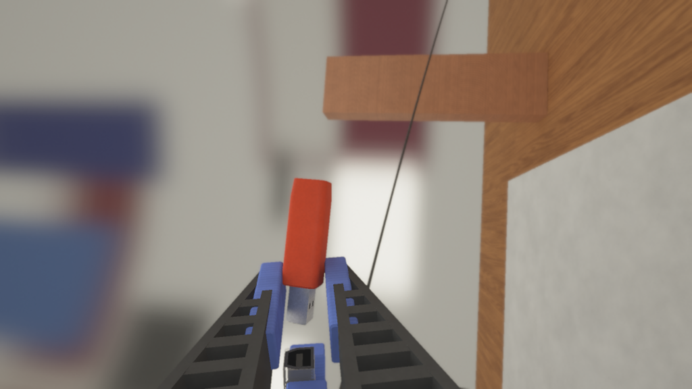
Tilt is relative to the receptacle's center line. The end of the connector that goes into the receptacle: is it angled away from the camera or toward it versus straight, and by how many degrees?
Toward the camera, 16.1°
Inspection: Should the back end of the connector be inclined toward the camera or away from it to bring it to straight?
The back end should be inclined 16.1° toward the camera.
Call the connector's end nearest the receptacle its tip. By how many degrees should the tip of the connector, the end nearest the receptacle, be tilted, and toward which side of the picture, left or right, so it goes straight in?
7.6° to the right
